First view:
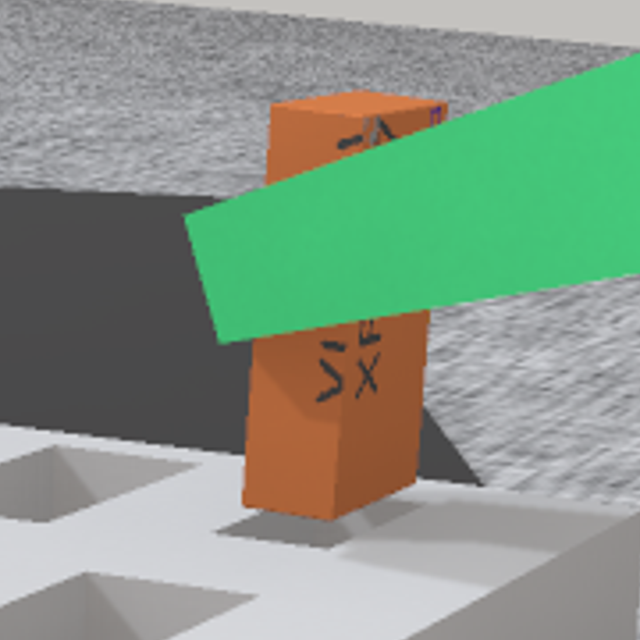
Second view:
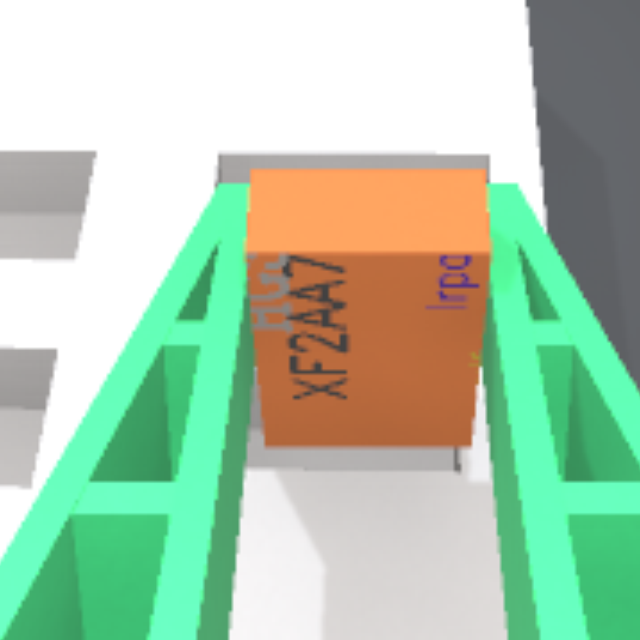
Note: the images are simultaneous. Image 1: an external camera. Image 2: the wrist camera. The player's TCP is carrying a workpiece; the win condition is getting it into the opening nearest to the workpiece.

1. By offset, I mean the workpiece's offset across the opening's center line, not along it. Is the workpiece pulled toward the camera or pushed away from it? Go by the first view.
pushed

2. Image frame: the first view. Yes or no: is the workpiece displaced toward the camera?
No

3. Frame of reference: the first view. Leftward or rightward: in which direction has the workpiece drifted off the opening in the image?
Rightward

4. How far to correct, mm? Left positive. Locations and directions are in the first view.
0.6 mm

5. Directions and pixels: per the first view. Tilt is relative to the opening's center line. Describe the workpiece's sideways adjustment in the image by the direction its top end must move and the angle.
Left, 2°
